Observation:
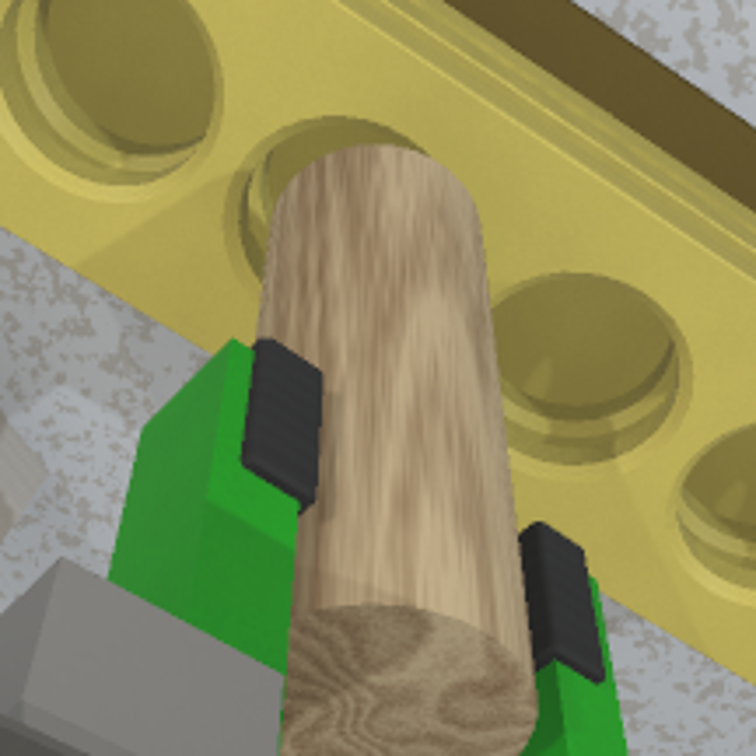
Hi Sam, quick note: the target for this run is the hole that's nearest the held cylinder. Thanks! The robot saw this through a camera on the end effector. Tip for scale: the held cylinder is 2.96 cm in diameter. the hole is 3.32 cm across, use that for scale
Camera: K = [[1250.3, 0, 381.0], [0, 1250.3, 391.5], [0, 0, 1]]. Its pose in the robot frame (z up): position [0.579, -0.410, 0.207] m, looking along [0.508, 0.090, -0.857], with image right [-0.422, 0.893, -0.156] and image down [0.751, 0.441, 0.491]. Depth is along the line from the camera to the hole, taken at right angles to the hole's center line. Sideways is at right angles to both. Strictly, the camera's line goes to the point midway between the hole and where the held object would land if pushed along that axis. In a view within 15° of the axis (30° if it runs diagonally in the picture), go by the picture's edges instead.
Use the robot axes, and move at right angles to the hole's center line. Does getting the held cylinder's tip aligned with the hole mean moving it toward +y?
No
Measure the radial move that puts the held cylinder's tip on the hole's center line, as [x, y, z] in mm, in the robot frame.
[7.1, -4.2, 0.0]
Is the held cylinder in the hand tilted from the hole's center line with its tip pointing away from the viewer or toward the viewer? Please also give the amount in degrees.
5° toward
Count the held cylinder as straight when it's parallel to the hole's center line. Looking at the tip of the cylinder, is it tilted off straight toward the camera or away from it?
Toward
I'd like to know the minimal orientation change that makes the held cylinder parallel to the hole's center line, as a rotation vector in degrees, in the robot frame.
[12, -4, 0]
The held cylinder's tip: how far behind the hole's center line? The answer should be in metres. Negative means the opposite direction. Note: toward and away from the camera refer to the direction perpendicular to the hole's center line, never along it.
-0.0069
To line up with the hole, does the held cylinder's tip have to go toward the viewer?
No
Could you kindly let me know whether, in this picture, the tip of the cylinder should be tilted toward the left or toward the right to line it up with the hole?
The tip should be tilted toward the right.
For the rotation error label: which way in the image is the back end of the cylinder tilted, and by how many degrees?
Right, 12°
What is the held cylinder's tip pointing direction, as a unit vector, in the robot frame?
[-0.07, -0.21, -0.98]
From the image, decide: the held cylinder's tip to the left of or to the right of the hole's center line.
Right
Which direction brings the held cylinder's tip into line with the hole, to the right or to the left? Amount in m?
0.0045 m left
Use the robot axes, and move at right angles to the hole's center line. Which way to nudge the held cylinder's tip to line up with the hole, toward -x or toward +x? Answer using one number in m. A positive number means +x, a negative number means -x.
0.0071
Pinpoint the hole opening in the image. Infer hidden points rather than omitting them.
(342, 237)
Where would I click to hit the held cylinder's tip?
(375, 240)
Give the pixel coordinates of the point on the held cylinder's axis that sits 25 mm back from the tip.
(375, 347)
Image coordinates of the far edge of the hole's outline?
(304, 325)
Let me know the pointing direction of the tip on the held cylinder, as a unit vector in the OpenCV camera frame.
[0.00, -0.63, 0.78]
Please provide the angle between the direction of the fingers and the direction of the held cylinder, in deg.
0
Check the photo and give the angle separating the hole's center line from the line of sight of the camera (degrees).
25
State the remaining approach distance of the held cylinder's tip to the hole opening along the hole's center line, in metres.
0.0111 m
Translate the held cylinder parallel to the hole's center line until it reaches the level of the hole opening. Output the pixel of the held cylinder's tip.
(387, 210)
